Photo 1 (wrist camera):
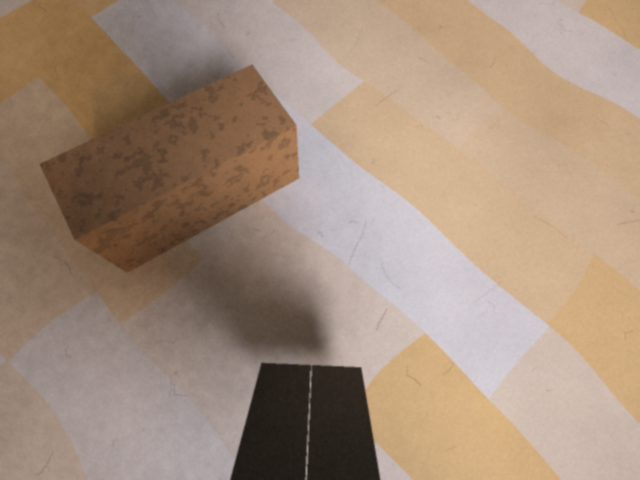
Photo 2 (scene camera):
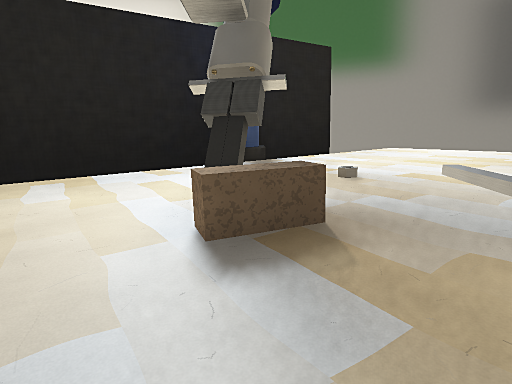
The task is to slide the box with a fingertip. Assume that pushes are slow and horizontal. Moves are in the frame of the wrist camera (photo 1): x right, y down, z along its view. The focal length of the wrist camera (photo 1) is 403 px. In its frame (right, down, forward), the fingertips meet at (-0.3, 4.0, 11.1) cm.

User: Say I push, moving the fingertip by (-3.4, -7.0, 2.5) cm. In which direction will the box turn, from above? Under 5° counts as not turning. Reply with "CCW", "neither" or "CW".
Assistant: CCW
